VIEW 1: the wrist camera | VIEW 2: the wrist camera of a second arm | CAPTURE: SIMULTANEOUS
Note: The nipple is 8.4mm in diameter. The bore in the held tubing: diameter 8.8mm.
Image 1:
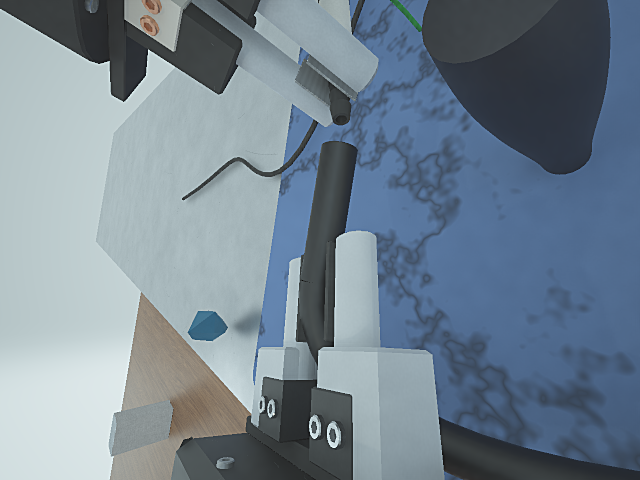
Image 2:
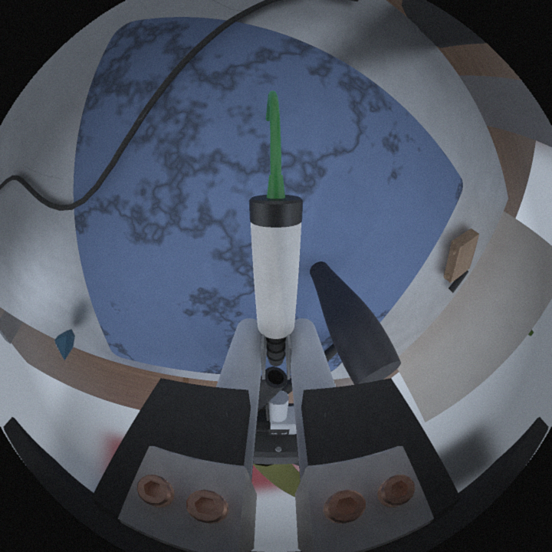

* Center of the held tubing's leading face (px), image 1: x=339, y=147
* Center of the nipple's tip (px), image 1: x=341, y=119
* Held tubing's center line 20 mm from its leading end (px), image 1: x=331, y=202
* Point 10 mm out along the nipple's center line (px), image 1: x=342, y=141
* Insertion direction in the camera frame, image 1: [-0.03, -0.94, 0.33]
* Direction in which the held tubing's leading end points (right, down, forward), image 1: [0.16, -0.99, 0.02]
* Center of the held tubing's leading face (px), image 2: x=275, y=377
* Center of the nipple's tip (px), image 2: x=276, y=360
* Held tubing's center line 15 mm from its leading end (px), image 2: x=266, y=388
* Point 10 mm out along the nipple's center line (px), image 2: x=276, y=371
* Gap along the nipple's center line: 13.4 mm
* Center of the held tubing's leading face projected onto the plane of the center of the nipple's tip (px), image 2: x=275, y=363
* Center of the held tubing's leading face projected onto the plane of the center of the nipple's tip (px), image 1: x=337, y=117

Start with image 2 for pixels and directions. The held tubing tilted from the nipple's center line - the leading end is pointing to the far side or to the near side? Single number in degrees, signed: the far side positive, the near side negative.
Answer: -1

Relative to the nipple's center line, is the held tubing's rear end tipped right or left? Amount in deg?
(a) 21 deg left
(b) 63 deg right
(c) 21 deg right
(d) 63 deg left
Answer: a

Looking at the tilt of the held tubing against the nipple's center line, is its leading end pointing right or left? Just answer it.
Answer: Right

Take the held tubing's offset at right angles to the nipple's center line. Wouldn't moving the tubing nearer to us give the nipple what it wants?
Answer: No

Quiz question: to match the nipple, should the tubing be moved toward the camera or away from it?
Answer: Away from it

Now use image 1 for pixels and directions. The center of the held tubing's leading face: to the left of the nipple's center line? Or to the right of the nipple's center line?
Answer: Left

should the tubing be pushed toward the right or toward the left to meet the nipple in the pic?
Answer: toward the right
